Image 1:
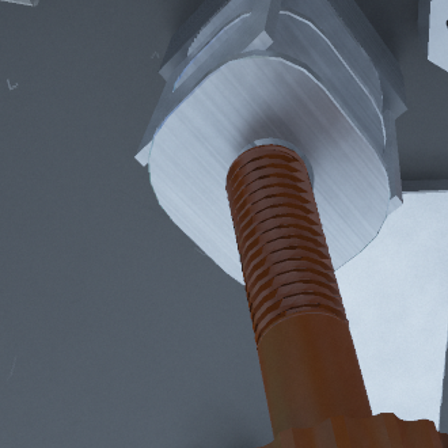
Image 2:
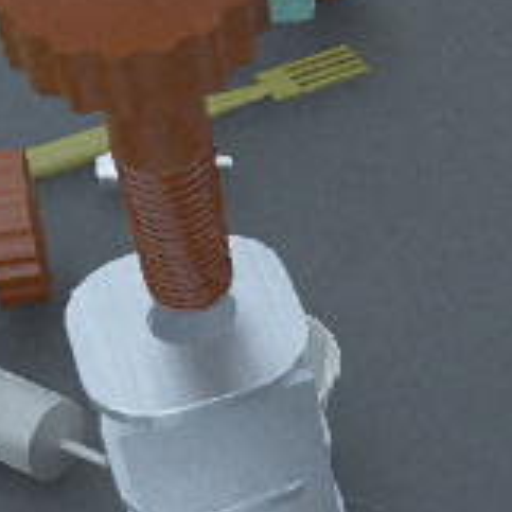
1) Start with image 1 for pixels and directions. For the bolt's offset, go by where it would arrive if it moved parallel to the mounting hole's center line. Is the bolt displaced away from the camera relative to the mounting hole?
No
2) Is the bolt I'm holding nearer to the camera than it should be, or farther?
It's nearer than it should be.
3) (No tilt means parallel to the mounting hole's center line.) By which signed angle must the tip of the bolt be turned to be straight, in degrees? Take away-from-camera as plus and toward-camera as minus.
+12°
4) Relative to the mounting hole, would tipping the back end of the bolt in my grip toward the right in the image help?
No
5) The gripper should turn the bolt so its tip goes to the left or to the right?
So the tip goes to the right.
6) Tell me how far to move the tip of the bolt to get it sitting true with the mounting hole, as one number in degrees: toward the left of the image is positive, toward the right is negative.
-14°
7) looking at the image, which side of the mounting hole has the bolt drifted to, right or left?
left
